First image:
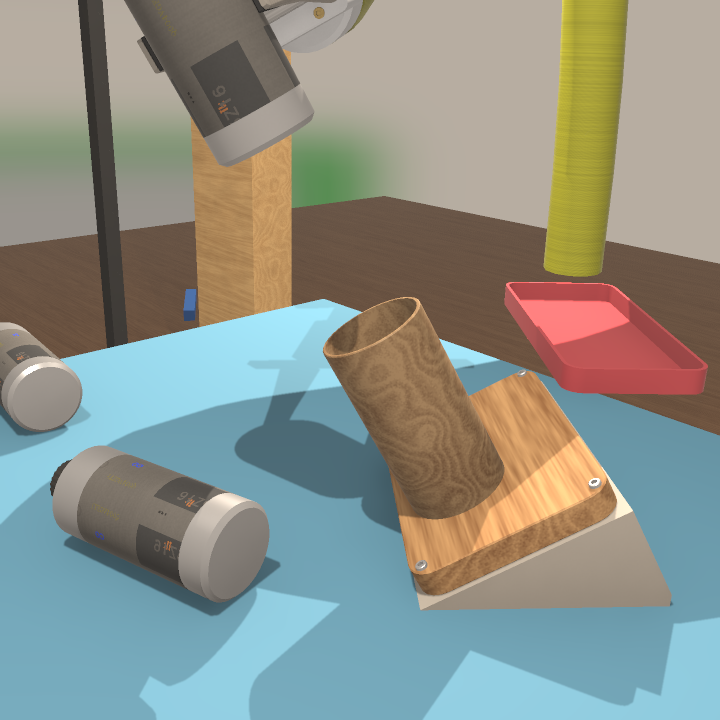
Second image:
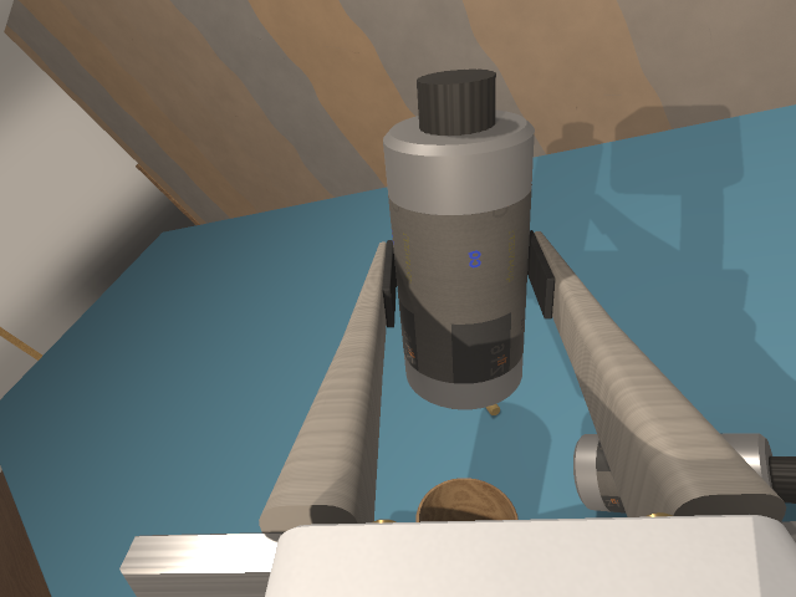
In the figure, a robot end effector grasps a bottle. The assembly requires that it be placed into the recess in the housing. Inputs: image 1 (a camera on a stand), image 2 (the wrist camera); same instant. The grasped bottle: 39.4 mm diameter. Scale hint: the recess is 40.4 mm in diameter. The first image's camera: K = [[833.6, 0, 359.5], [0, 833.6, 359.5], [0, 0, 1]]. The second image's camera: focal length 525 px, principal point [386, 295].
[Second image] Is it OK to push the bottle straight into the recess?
Yes. It's lined up and straight, so guide it straight in.
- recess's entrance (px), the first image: [370, 325]
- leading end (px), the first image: [269, 142]
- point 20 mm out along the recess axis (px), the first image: [346, 282]
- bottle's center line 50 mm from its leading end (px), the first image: [195, 9]
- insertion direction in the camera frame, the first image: [0.46, 0.82, 0.34]
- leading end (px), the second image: [463, 373]
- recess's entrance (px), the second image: [466, 519]
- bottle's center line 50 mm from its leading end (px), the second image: [460, 242]
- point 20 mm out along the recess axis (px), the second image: [465, 487]
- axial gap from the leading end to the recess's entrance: 79.4 mm
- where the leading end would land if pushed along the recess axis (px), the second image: [467, 518]
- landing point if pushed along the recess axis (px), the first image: [369, 326]
